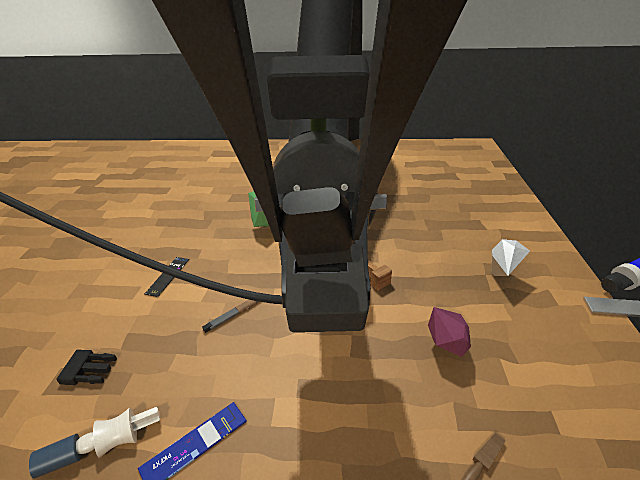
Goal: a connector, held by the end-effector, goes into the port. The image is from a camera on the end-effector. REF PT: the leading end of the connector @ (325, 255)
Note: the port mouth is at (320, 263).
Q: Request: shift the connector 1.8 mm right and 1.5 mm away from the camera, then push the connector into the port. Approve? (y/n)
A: No. That move goes the wrong way. Tilt the connector's back end 8° right, pivoting on its leading end. Move the connector 1.8 mm left and 1.5 mm away from the camera. Then push it straight in.
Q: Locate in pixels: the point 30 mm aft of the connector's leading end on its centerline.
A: (313, 209)
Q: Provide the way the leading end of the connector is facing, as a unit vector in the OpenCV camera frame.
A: [0.15, 0.56, 0.82]
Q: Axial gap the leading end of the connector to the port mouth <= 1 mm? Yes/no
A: no
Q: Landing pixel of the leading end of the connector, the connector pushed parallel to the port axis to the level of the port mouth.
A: (325, 265)
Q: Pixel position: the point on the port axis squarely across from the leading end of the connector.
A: (320, 252)
